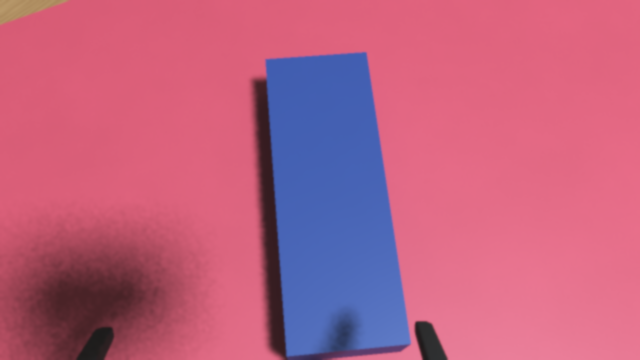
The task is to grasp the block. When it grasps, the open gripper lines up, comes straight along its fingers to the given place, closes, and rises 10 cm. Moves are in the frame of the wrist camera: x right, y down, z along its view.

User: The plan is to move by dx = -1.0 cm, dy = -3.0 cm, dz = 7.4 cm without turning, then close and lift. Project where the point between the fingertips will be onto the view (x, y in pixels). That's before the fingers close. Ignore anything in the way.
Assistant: (256, 195)

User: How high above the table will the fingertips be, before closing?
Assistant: 1.4 cm

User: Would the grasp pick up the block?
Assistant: No.

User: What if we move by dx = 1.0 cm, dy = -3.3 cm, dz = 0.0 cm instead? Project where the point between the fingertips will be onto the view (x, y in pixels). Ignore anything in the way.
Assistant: (305, 193)

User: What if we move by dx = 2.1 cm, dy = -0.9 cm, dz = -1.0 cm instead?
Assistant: (355, 303)
